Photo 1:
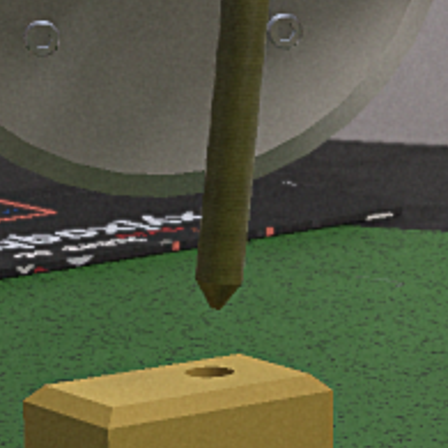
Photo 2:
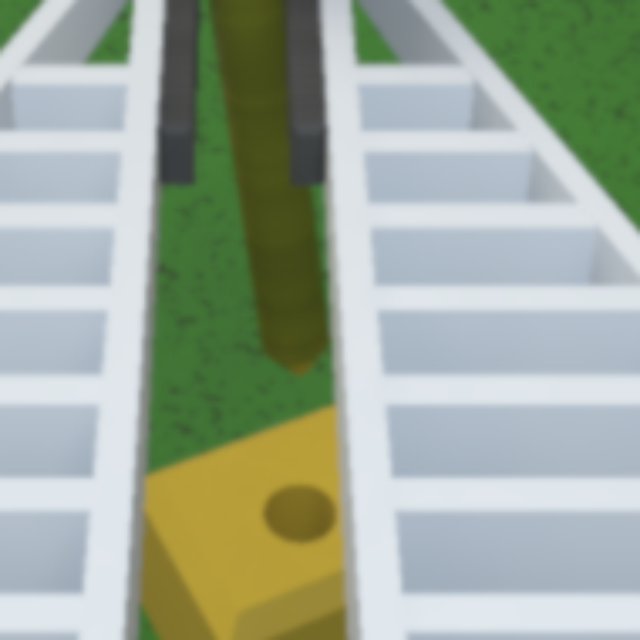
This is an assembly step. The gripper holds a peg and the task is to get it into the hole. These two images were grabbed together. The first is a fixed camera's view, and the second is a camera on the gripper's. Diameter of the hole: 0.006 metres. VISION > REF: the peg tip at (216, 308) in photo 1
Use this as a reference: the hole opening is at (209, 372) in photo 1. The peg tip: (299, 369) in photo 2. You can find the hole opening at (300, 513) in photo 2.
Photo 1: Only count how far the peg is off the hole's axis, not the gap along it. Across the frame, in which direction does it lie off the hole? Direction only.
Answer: right
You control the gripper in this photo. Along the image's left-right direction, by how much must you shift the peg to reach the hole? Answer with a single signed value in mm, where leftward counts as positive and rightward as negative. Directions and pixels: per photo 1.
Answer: +1.0 mm
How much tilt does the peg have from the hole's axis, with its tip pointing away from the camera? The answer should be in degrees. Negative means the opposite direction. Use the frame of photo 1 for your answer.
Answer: -1
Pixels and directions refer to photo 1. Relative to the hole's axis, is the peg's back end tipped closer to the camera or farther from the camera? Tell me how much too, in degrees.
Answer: 1 deg farther
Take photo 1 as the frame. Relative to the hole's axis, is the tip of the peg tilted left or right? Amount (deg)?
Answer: 7 deg left
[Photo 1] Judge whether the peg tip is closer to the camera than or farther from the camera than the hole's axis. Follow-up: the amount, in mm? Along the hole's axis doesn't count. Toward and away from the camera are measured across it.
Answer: 7.0 mm closer
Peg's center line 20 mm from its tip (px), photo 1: (232, 142)
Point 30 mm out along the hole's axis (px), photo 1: (204, 126)
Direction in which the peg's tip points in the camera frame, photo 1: [-0.11, 0.98, 0.18]
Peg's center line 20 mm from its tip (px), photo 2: (273, 183)
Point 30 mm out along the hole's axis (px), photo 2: (307, 237)
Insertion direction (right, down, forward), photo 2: [0.00, 0.83, 0.55]
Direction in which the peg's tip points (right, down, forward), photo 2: [0.11, 0.83, 0.55]
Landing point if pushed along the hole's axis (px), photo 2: (297, 446)
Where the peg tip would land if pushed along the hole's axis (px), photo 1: (217, 384)
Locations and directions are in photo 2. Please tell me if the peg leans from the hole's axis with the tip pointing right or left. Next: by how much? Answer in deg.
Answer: 7 deg right
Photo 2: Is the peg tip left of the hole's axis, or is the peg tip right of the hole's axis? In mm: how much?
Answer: 0.3 mm left
